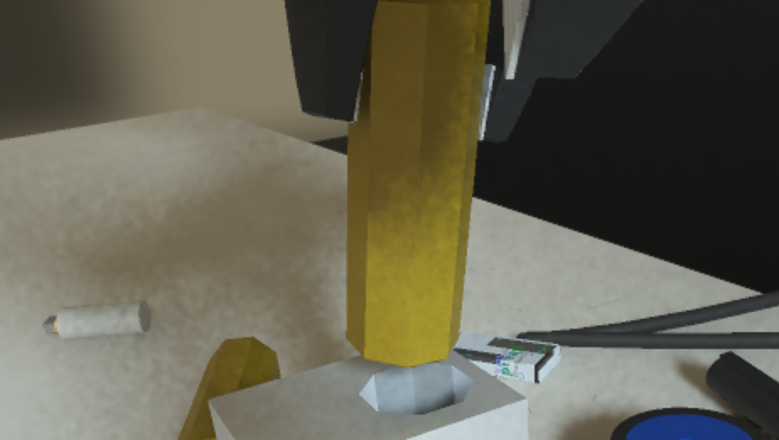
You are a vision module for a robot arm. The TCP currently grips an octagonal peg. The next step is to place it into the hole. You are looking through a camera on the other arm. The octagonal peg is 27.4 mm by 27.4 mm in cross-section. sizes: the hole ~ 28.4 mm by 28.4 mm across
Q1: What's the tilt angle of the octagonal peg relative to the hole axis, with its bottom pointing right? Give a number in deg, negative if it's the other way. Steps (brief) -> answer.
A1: Bottom at (402, 342)
50 mm back along its center line: (412, 150)
If it were straight, that would be at (382, 147)
The difference has a component of 29.0 px right
At about 4.32 px/mm, that's 29.0 / 4.32 = 6.7 mm
Its tail end leans asin(6.7 / 50) = 8° that way, so its bottom points left
So: -8
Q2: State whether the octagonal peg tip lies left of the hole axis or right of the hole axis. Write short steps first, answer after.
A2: Bottom at (402, 342), hole at (416, 387)
Gap along the axis ≈ 11.2 mm
Pushed straight in, it lands at (406, 380)
Its miss has a component of 9.5 px left
Scale that way ≈ 3.75 px/mm
Offset = 9.5 / 3.75 = 2.5 mm
So: left
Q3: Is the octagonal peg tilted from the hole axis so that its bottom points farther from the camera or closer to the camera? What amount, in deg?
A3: farther, 5°
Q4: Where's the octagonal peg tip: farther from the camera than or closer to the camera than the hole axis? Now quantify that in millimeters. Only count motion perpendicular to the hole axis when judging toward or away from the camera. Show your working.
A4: Bottom at (402, 342), hole at (416, 387)
Gap along the axis ≈ 11.2 mm
Pushed straight in, it lands at (406, 380)
Its miss has a component of 8.0 px farther from the camera
Scale that way ≈ 1.68 px/mm
Offset = 8.0 / 1.68 = 4.8 mm
So: farther, 4.8 mm
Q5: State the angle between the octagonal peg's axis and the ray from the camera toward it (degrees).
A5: 62°
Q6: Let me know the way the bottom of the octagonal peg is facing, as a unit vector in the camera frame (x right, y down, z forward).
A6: [-0.04, 0.84, 0.54]
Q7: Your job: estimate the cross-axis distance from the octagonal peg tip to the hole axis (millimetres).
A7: 5.4 mm
